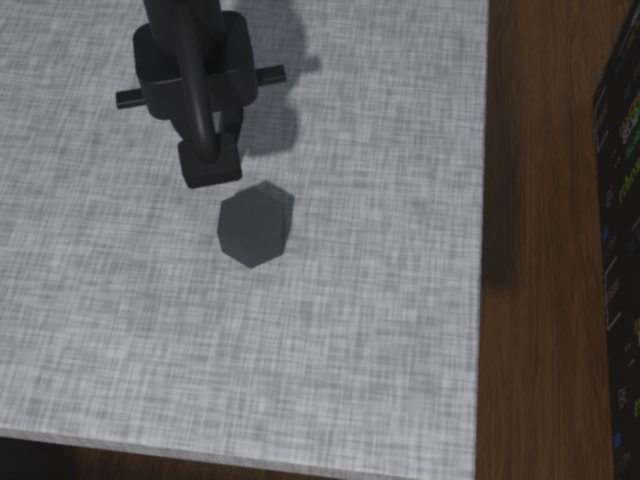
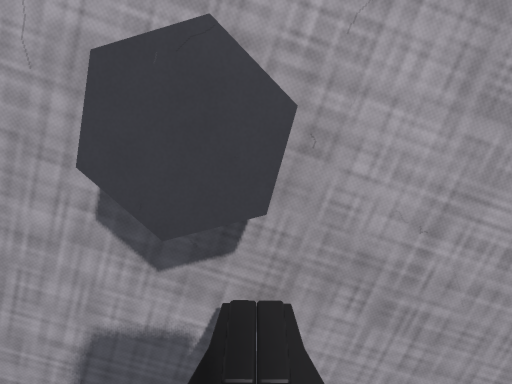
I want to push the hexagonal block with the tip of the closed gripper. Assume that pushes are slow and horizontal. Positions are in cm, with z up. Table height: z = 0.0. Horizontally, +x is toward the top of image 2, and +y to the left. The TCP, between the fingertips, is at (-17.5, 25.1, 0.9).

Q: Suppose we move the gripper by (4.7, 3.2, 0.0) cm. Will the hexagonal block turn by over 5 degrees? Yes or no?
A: Yes

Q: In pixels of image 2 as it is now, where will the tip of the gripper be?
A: (146, 183)

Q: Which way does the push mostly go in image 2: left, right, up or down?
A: up

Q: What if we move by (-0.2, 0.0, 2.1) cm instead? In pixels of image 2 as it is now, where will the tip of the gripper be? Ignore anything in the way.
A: (256, 377)
